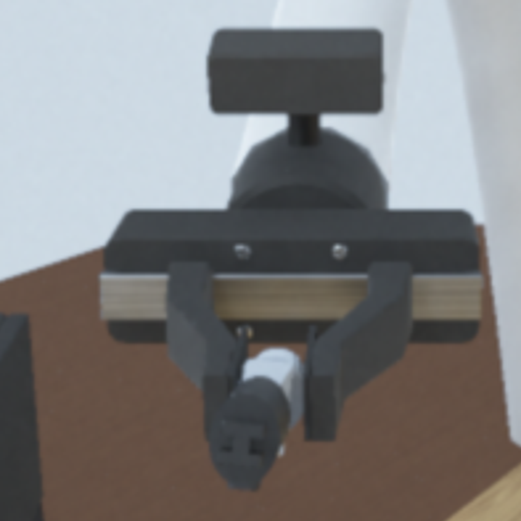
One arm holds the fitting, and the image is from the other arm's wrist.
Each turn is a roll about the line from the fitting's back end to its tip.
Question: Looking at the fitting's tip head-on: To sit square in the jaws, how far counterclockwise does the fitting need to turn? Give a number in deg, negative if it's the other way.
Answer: 6.3
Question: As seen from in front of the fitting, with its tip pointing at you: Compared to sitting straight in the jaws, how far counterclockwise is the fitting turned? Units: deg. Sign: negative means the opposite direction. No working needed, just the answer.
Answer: -6.3
